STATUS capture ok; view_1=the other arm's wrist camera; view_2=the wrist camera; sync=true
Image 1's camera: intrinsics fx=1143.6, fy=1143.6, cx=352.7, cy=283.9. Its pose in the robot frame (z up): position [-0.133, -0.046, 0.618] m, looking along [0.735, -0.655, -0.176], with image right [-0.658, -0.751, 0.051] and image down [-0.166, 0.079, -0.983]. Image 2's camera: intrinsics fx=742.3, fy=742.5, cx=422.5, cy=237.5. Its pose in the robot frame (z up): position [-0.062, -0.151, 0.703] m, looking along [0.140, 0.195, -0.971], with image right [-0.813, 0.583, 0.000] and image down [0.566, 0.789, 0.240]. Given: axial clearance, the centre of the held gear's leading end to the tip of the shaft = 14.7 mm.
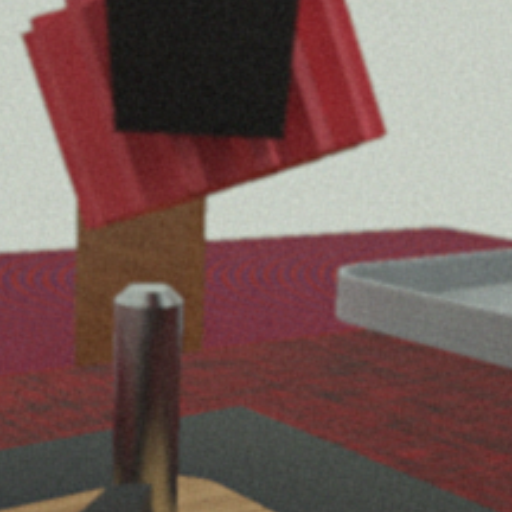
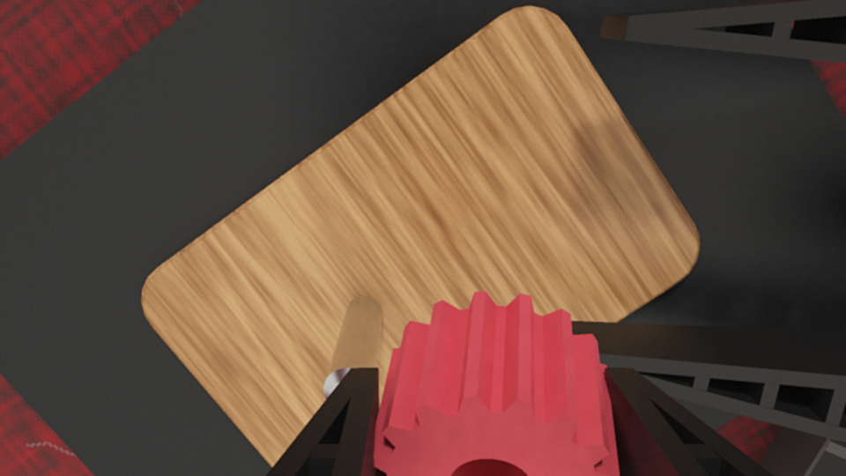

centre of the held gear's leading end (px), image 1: [238, 182]
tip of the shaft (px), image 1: [149, 287]
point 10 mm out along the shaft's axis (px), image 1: [150, 201]
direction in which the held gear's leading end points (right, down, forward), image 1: [0.30, 0.95, 0.08]
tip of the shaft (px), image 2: [346, 394]
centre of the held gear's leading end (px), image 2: [496, 375]
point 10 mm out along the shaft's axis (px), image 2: [339, 424]
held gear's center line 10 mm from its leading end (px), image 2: [493, 431]
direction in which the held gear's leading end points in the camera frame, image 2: [0.12, -0.55, 0.82]
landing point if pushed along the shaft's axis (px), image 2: [487, 336]
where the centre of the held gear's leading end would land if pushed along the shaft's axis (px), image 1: [233, 333]
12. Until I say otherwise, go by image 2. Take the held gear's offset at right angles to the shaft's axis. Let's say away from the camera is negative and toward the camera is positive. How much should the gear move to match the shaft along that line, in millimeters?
-10.3 mm
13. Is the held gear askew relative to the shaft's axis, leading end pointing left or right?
right
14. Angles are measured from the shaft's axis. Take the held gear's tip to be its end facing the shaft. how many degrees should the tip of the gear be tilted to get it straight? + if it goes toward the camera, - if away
-20.1°
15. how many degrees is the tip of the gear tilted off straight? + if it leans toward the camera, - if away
+20.1°
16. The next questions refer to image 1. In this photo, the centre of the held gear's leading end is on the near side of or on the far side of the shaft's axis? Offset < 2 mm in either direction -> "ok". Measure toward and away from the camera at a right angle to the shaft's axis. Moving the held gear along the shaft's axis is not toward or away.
near side
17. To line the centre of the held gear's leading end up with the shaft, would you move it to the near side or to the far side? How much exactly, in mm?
22.9 mm to the far side
